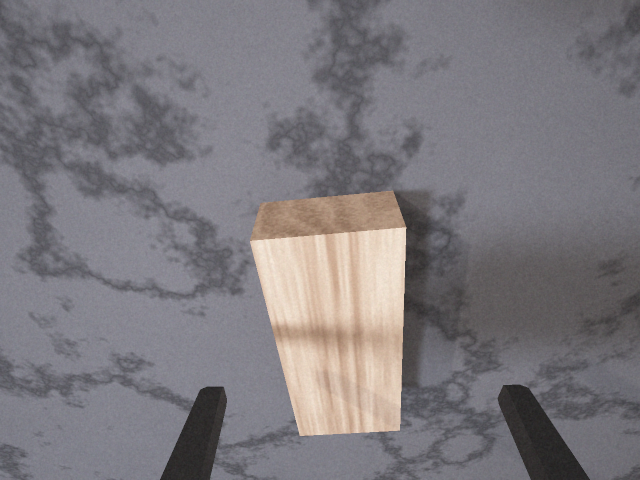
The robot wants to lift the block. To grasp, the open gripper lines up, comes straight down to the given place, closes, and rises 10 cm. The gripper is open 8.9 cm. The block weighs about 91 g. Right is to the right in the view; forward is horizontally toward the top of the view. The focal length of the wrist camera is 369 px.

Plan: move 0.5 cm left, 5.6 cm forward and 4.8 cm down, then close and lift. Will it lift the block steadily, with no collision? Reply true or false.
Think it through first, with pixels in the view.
Open fingertips: (217, 173) and (472, 170)
Their height above the table: 0.4 cm
Way in: clear.
Between the pads: nothing. They close 0.5 cm to the side of it.
Answer: false
